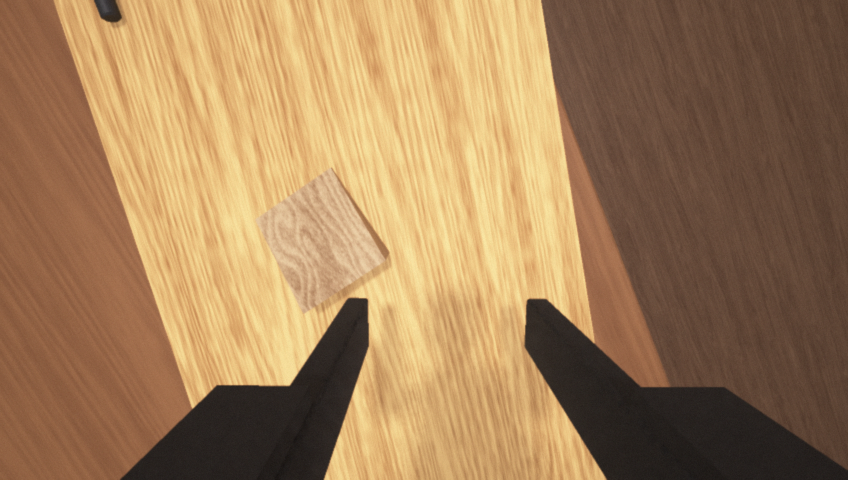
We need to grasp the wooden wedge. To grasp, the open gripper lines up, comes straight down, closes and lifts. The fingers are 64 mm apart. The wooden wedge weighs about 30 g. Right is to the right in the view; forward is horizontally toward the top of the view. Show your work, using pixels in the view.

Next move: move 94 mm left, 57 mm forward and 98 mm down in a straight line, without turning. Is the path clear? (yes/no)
Path of the gripper's tip: (446, 323) to (294, 183)
Height above the table: 81 mm to -17 mm
After 115 mm, a finger hits the wooden wedge at (262, 220).
Answer: no
